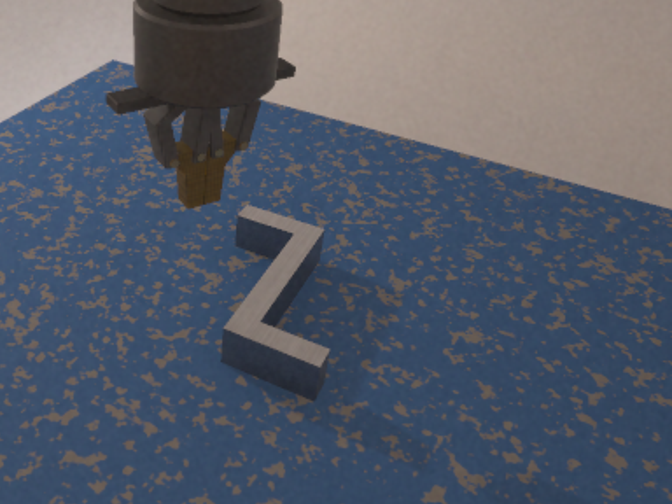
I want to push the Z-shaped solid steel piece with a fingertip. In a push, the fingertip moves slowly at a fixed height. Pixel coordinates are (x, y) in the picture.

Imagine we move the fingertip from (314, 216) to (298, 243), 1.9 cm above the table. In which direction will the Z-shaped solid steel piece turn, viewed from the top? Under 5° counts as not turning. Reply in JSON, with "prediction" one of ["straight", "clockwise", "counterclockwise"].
{"prediction": "straight"}
